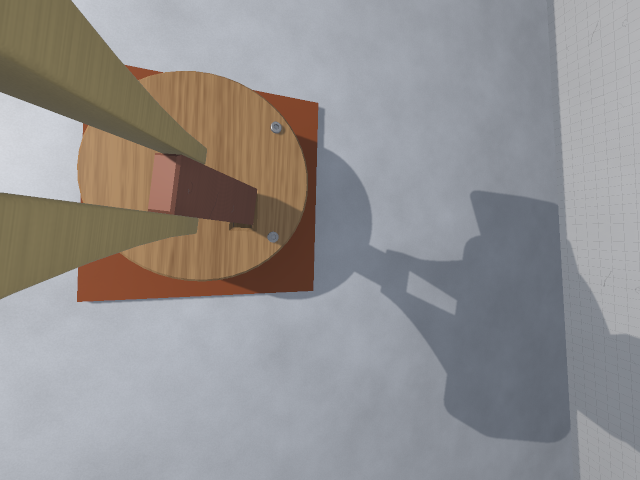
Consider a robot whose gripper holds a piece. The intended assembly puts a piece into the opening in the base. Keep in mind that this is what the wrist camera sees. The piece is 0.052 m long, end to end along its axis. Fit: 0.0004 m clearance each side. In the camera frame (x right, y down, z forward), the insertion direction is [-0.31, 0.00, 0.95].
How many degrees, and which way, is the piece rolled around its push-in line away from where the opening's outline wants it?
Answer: 6° clockwise.
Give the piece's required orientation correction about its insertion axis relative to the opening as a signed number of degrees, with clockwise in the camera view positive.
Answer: -6°
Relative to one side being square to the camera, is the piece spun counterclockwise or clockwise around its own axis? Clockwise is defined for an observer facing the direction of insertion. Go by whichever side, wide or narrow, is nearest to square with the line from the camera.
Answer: counterclockwise
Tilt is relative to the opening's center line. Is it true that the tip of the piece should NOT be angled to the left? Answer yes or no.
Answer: no
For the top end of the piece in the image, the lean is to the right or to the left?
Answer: left
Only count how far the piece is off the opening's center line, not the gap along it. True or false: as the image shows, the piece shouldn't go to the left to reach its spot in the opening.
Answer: False
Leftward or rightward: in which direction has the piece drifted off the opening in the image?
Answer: Rightward
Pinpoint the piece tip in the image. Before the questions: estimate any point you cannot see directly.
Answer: (247,206)
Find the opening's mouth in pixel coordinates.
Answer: (243,209)
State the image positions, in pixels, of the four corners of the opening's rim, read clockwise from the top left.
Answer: (233,190), (254,191), (253,228), (232,227)
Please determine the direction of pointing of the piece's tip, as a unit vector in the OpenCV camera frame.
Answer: [0.19, 0.03, 0.98]
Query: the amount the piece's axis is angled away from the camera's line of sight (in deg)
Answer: 28
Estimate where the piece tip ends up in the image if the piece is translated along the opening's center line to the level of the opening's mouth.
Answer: (247,206)
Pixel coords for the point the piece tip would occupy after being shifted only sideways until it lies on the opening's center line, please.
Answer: (243,208)
